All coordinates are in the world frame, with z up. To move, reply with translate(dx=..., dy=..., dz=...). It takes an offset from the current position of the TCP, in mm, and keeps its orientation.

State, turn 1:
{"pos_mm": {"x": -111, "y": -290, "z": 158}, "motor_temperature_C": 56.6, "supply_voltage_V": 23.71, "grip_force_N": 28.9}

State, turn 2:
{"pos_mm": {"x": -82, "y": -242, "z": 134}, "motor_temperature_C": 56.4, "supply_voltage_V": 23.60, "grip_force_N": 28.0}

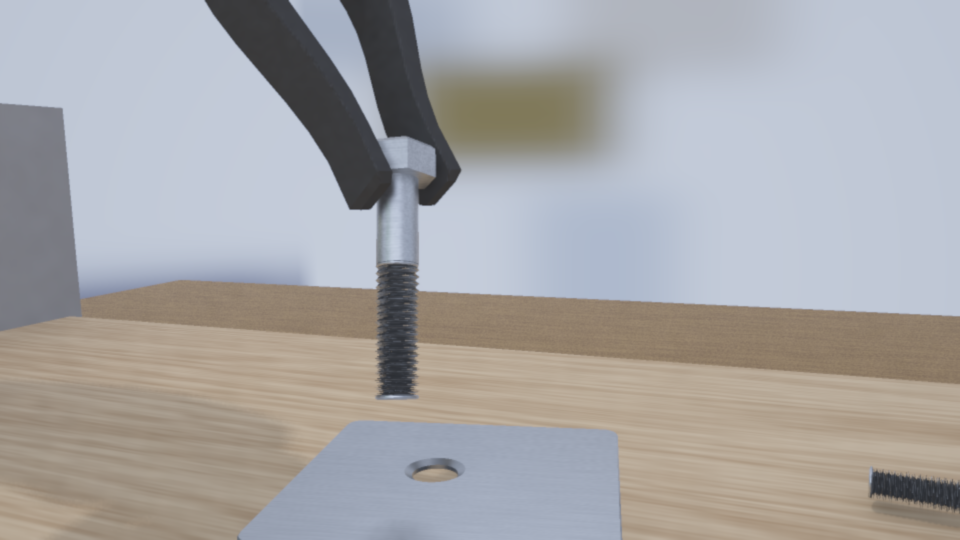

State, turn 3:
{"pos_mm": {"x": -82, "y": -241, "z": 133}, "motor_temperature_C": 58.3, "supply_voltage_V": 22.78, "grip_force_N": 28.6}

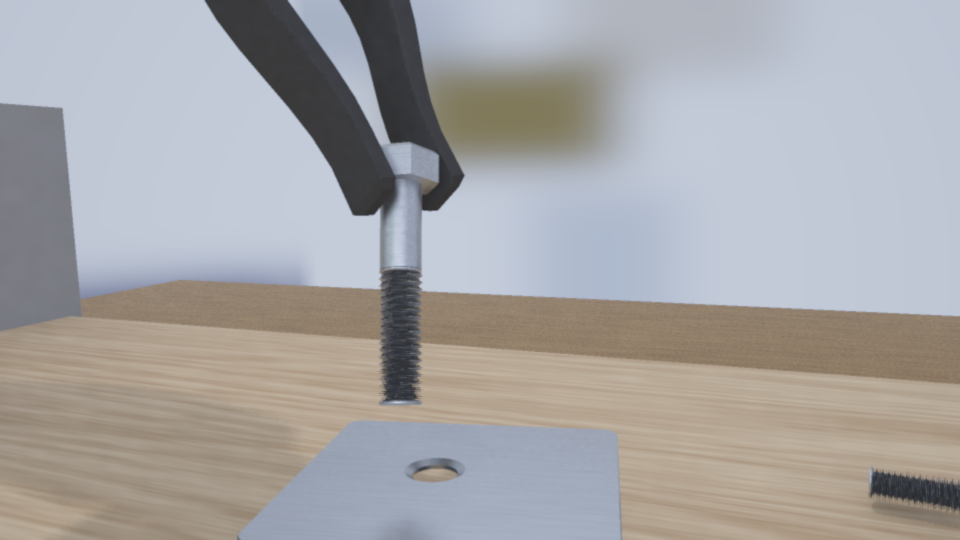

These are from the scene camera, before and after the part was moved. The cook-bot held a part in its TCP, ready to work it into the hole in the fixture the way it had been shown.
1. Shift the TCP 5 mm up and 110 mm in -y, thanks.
translate(dx=0, dy=-110, dz=5)

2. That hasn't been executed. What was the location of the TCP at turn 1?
{"x": -111, "y": -290, "z": 158}
